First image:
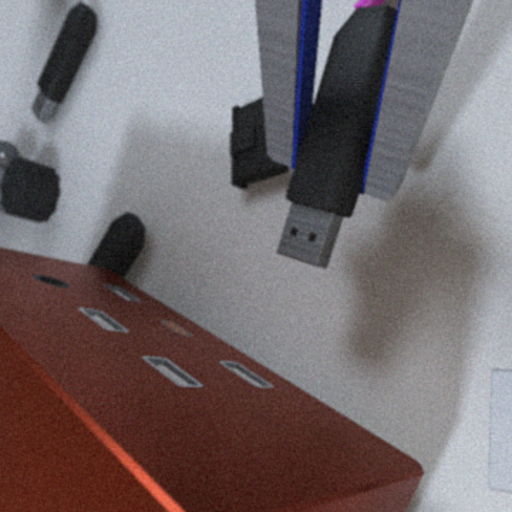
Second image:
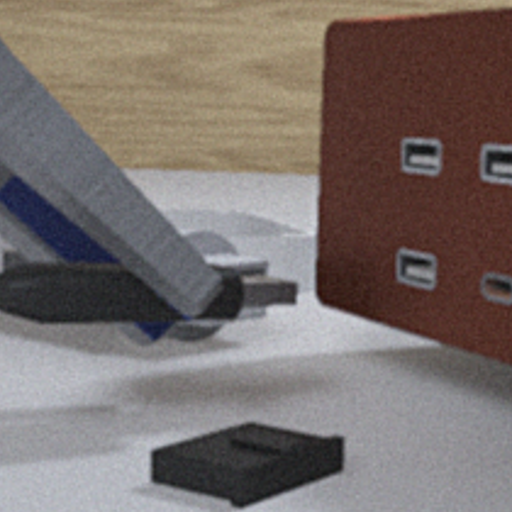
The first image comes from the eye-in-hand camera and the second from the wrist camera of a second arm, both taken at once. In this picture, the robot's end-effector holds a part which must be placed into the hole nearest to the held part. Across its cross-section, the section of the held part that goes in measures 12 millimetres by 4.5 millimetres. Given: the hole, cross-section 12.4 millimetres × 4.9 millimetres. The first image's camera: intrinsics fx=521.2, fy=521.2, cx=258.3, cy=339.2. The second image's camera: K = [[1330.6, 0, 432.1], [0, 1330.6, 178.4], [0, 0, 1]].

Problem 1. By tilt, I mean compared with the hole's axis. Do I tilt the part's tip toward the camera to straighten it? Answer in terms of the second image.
Yes.
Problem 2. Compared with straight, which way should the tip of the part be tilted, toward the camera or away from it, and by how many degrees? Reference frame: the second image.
Toward the camera, 3°
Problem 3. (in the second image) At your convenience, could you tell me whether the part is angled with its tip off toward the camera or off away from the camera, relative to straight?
Away
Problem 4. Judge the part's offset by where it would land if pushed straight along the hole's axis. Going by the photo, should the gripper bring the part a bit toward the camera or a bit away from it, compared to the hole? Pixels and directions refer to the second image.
A bit toward the camera, 1.2 mm.
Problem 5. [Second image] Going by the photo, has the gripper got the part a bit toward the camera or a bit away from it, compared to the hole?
A bit away from the camera, 1.2 mm.
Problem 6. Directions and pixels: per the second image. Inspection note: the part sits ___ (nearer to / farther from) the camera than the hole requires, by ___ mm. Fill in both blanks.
Farther from, 1.2 mm
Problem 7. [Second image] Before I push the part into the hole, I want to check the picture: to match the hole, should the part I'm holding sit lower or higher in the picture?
higher
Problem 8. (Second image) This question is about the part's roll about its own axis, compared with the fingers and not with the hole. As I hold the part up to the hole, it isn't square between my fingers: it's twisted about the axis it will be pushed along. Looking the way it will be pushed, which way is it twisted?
Clockwise
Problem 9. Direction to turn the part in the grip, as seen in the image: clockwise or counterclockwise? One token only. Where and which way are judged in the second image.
counterclockwise
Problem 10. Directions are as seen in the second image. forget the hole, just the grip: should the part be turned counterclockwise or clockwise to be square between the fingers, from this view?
counterclockwise
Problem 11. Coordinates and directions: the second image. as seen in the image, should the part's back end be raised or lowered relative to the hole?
it should be lowered.
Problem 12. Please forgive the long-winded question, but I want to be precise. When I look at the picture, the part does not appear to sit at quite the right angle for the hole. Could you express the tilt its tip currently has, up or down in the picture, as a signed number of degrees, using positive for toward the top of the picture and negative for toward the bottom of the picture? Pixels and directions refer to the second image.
-2°
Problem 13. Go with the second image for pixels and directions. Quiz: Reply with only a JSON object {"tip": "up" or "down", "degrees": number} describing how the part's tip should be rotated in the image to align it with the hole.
{"tip": "up", "degrees": 2}
